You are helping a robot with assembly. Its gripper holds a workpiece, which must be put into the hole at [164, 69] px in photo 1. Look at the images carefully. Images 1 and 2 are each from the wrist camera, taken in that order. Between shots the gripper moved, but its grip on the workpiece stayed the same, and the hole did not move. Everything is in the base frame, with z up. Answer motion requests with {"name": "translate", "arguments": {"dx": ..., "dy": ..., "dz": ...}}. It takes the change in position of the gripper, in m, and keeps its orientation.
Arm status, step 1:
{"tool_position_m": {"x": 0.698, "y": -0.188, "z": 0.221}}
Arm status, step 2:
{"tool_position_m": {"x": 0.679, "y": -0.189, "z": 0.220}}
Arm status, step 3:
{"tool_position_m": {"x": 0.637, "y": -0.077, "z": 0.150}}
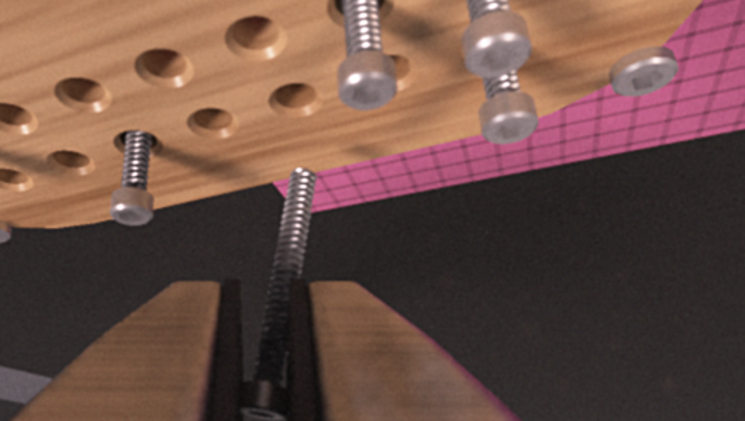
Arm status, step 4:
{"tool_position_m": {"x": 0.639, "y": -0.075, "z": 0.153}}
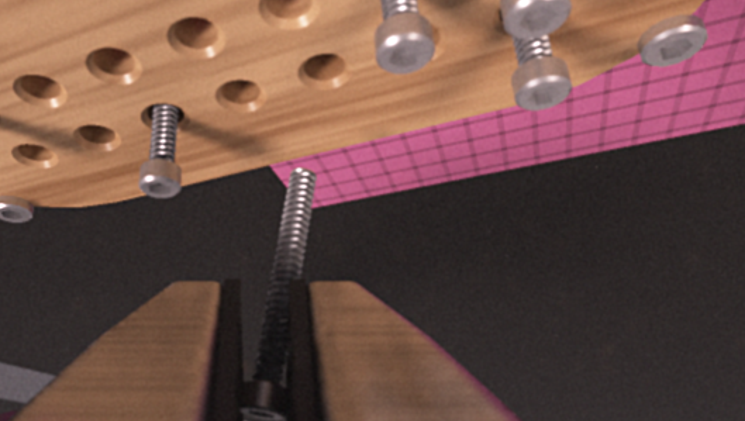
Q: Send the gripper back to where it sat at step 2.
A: {"name": "translate", "arguments": {"dx": 0.040, "dy": -0.114, "dz": 0.067}}

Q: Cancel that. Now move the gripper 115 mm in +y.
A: {"name": "translate", "arguments": {"dx": 0.000, "dy": 0.115, "dz": 0.000}}
